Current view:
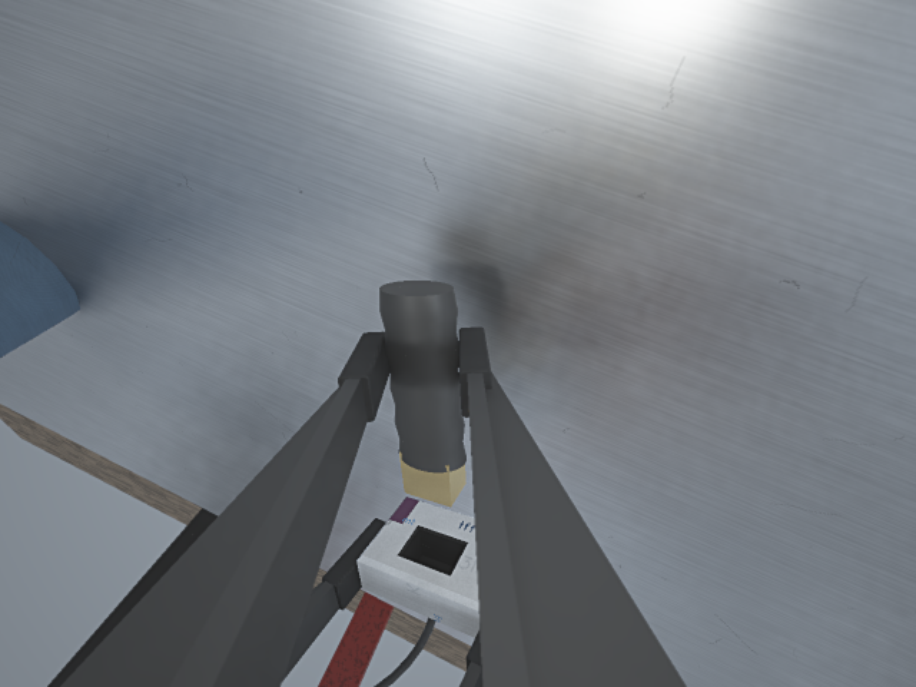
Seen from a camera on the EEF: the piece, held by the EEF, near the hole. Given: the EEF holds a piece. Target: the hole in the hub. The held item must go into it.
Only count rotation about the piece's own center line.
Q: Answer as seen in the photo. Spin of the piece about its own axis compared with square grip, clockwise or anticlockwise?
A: clockwise
